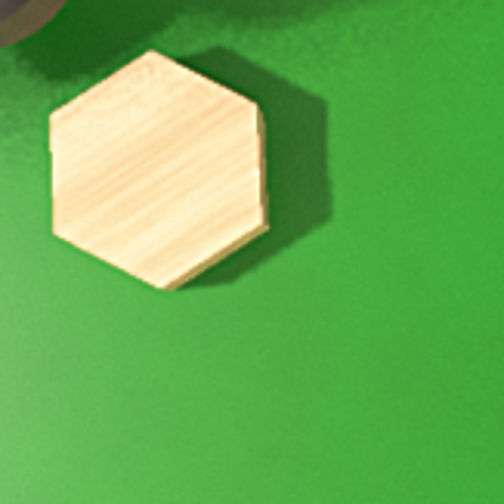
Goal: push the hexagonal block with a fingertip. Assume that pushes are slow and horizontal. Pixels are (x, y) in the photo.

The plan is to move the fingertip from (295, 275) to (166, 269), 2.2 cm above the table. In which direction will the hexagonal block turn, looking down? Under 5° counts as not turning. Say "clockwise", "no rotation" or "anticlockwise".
clockwise

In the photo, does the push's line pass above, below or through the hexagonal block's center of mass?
Below it

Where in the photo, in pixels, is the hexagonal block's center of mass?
(161, 172)

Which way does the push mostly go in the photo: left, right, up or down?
left
